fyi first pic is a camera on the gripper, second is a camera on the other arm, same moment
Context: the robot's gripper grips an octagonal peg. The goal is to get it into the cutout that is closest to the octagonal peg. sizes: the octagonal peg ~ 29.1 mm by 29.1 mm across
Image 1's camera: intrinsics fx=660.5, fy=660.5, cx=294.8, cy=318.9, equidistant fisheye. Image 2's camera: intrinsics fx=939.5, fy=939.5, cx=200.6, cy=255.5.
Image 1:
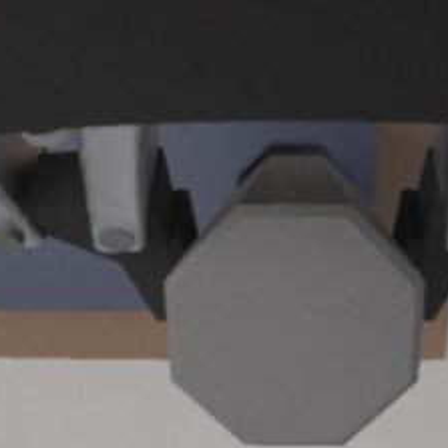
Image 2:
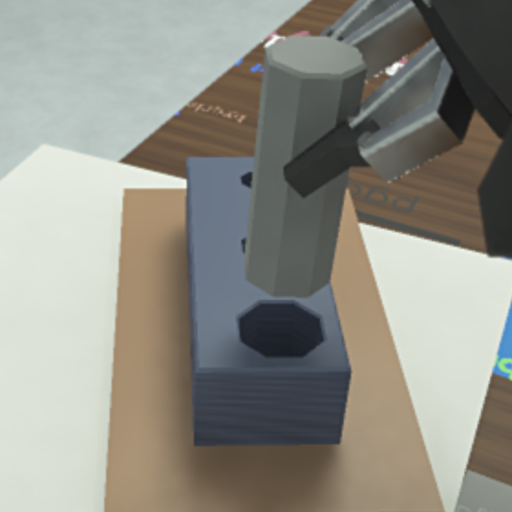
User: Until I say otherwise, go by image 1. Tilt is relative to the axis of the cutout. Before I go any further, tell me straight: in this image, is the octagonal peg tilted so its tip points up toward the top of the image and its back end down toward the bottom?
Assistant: No
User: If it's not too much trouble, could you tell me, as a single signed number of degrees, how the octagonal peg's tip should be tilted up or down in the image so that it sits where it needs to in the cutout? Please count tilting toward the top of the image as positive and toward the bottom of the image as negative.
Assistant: +2.0°
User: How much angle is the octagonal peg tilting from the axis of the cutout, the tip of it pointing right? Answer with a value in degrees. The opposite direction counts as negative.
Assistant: +0.2
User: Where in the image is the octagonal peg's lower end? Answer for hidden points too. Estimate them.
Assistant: (296, 217)
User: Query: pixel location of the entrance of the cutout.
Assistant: (295, 199)
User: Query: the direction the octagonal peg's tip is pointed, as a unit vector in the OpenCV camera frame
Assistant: [0.00, -0.31, 0.95]
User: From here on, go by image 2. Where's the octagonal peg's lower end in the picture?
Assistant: (286, 273)
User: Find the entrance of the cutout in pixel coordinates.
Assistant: (280, 327)
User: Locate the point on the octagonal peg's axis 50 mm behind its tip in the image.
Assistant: (303, 149)
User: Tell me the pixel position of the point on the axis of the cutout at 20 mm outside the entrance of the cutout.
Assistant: (284, 284)
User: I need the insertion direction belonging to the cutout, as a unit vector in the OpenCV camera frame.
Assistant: [-0.02, 0.81, 0.59]
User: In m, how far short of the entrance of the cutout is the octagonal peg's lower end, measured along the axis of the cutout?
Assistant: 0.0251 m
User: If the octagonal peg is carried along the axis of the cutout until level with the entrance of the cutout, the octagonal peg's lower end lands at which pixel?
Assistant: (280, 327)
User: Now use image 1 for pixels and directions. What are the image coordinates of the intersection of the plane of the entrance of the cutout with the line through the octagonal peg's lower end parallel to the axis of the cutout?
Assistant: (295, 199)
